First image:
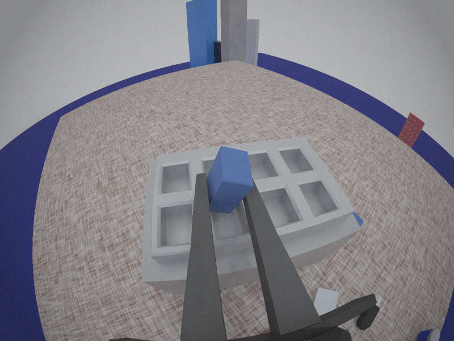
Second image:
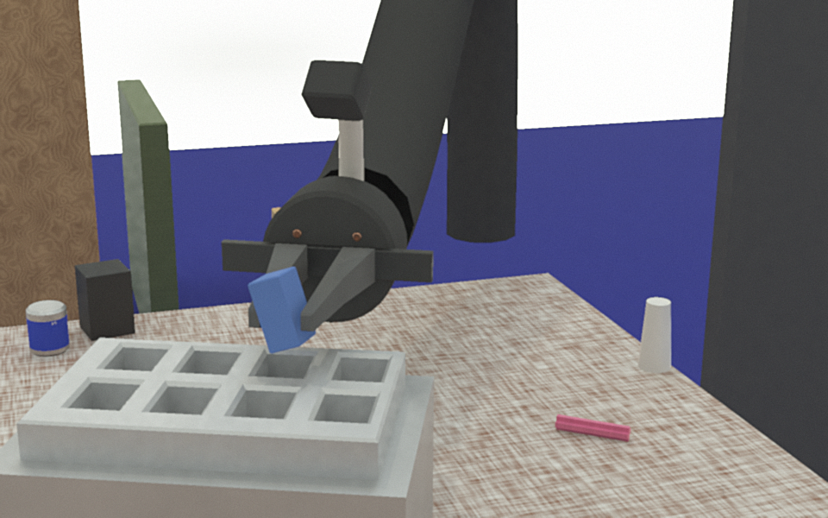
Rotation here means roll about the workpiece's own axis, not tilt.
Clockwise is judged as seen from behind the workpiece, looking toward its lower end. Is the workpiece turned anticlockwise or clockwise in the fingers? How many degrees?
5° clockwise

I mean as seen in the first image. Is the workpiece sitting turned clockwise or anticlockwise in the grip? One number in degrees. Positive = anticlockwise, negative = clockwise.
-5
